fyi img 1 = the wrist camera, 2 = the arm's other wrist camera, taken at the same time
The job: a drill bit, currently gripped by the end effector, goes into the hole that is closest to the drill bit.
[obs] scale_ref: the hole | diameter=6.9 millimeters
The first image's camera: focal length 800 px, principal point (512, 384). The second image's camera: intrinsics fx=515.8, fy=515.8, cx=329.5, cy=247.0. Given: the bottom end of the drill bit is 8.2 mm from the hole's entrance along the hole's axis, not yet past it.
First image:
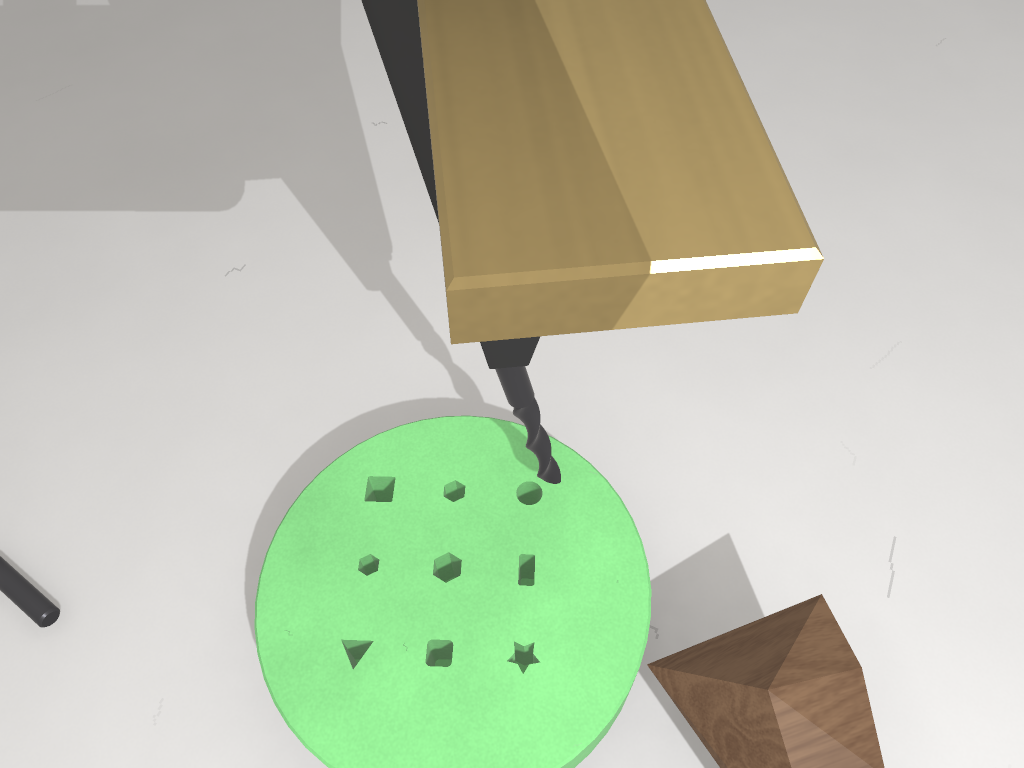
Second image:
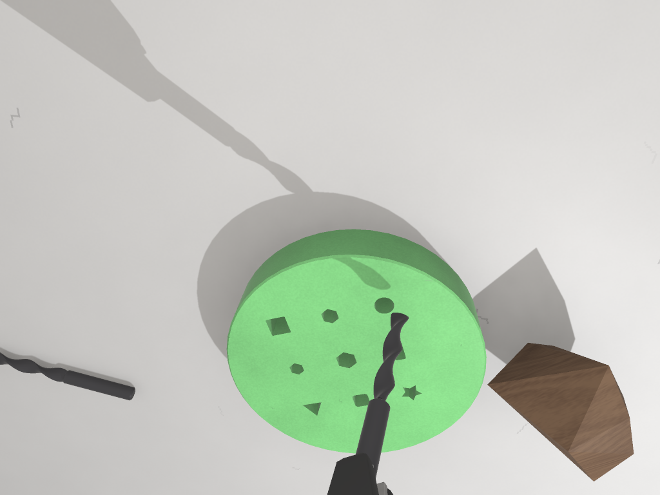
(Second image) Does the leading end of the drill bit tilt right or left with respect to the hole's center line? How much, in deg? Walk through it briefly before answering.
Leading end at (400, 316)
50 mm back along its center line: (371, 440)
If it were straight, that would be at (405, 437)
The difference has a component of 34.6 px left
At about 4.01 px/mm, that's 34.6 / 4.01 = 8.6 mm
Its back end leans asin(8.6 / 50) = 10° that way, so its leading end points right
Answer: right, 10 degrees
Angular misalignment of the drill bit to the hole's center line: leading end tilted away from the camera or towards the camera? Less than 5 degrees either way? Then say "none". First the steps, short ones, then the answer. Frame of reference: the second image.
If it were straight, the drill bit would be seen about 37° from end-on
It's seen about 40° from end-on
Its back end leans 40 - 37 = 3° away from the camera, so its leading end points towards the camera
Answer: none
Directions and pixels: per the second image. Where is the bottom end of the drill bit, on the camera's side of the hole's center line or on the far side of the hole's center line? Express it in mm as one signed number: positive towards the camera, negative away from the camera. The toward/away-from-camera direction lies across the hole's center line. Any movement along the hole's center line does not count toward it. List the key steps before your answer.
The second image: leading end at (400, 316), hole at (384, 305)
The first image: leading end at (550, 478), hole at (529, 493)
Let g be the gap along the axis, d the offset away from the second image's camera, and s the offset to the right in the second image
s ≈ 5.2 mm
In the second image it looks 3.4 mm out along the axis: 0.58 g + 0.81 d - 0.02 s = 3.4
In the first image it looks 3.7 mm out along the axis: 0.44 g - 0.87 d - 0.24 s = 3.7
Solving: g = 8.2 mm, d = -1.5 mm
Answer: 1.5
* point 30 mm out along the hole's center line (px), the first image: (528, 436)
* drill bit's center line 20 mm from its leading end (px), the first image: (536, 439)
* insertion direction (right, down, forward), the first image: [0.03, 0.56, 0.83]
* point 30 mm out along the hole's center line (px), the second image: (384, 364)
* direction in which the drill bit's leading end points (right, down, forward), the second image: [0.26, -0.52, 0.81]
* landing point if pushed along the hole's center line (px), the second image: (399, 301)
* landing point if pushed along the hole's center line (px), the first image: (550, 492)
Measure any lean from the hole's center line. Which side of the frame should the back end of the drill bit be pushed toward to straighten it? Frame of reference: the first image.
Right
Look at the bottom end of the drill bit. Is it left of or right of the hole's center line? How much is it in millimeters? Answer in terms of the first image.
right, 5.5 mm
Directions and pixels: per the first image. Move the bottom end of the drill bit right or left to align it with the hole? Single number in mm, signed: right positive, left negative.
-5.5
